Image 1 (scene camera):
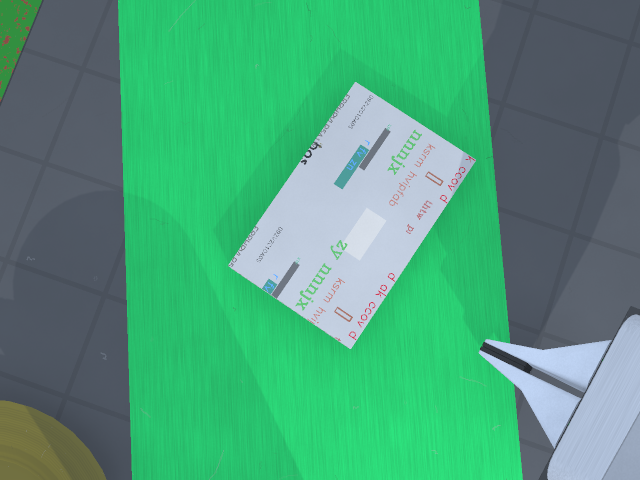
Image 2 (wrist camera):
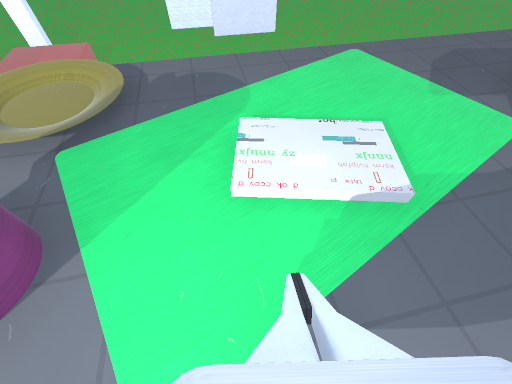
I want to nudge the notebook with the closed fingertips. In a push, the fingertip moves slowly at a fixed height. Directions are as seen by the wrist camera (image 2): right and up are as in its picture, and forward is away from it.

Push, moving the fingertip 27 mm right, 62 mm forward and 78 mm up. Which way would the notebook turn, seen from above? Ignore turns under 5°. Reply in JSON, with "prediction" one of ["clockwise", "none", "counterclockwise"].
{"prediction": "none"}
